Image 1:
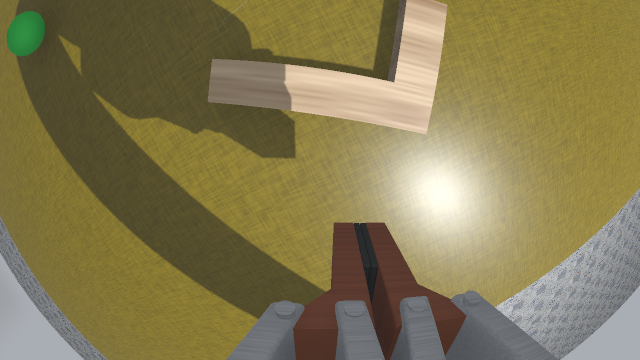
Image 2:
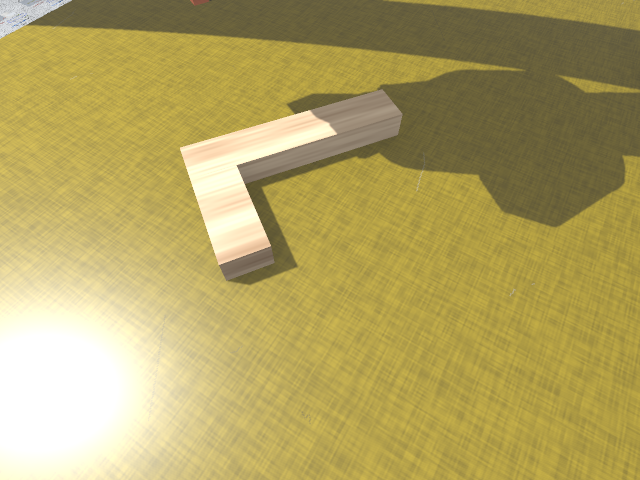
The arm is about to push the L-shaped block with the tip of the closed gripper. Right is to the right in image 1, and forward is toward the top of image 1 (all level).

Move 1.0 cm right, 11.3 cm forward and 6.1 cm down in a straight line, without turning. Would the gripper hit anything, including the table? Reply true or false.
false
